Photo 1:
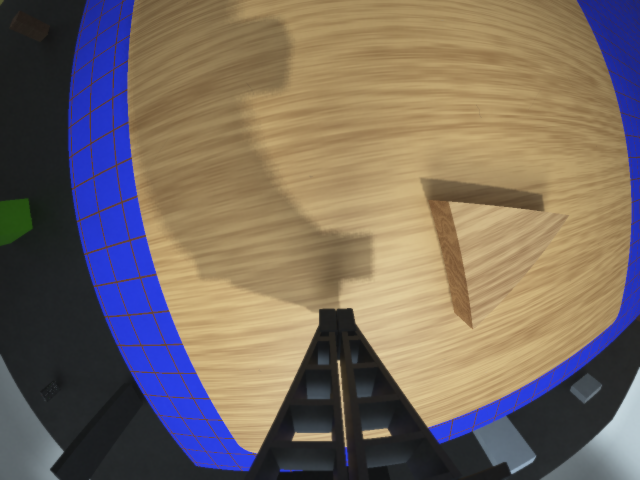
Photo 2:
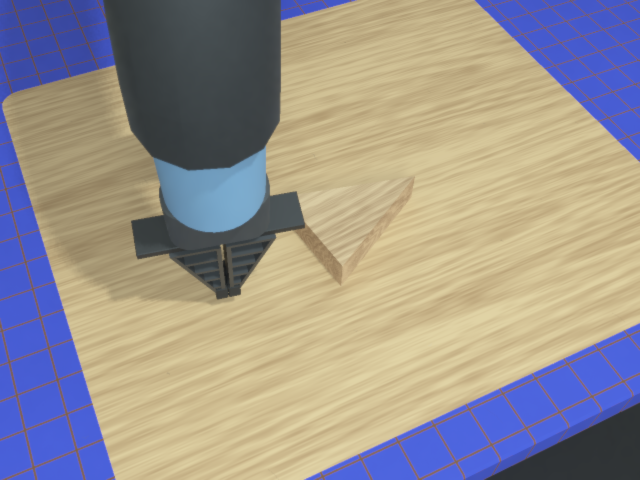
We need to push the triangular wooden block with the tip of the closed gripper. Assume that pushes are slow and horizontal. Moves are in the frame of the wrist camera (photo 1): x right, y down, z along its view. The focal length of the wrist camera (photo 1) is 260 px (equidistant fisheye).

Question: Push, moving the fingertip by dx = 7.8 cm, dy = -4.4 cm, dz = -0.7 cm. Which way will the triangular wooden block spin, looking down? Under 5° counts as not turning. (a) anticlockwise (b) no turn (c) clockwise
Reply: c

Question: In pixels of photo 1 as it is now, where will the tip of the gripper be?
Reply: [481, 236]

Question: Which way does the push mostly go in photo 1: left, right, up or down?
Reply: right

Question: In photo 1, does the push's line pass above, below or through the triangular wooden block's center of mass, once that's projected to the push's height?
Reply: Above it

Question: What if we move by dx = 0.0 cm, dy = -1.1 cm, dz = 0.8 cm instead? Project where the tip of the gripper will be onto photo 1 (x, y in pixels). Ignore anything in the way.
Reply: [334, 300]

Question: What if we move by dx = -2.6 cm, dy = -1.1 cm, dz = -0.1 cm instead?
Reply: [283, 303]

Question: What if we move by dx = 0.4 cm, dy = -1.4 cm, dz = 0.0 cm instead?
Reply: [343, 297]

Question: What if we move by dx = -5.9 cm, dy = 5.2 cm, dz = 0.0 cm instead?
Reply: [232, 401]

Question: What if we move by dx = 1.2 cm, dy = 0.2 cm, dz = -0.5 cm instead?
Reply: [360, 329]
